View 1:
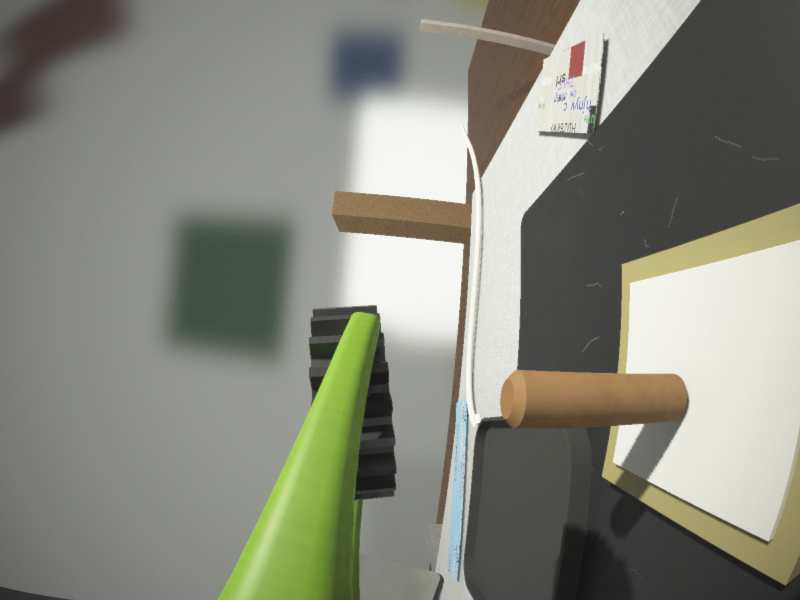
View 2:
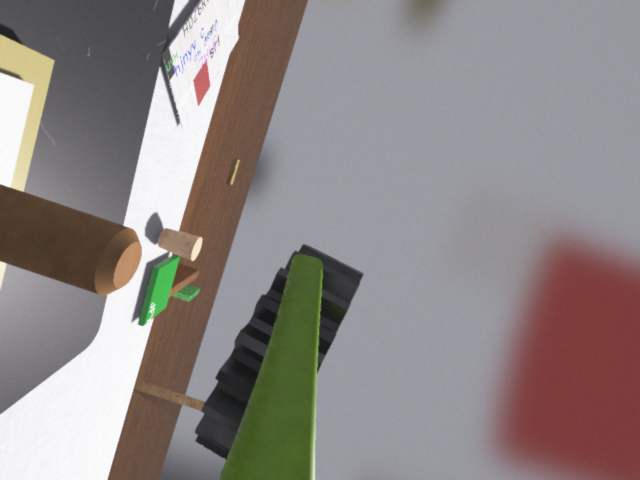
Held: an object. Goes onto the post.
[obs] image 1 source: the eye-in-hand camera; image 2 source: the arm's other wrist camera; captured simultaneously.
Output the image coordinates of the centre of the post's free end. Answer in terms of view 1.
[506, 398]
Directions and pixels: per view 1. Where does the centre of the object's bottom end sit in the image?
[381, 400]
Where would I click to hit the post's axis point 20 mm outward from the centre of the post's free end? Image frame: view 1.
[414, 393]
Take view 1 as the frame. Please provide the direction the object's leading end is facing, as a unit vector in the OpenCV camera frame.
[0.99, -0.06, 0.15]
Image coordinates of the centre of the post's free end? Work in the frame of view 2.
[128, 265]
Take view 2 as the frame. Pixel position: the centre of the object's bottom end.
[259, 336]
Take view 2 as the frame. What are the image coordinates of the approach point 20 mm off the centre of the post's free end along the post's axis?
[234, 300]
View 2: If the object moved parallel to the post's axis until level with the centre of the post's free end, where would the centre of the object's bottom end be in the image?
[118, 289]
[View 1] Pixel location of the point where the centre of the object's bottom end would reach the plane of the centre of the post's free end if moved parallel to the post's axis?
[512, 408]
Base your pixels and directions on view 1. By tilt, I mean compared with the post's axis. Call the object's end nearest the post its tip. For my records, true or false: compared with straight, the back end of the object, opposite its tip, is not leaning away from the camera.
True
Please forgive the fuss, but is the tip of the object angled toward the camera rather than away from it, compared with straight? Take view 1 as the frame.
No
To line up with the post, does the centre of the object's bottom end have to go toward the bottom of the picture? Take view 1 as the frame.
No
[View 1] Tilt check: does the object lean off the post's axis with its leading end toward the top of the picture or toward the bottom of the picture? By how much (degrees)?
10° up
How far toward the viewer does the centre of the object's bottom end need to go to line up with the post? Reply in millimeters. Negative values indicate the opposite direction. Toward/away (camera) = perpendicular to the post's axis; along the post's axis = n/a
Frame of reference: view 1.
-4
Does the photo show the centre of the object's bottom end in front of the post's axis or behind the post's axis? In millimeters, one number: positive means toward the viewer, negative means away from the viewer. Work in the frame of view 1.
4
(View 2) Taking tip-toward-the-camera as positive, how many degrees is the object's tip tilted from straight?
-6 degrees
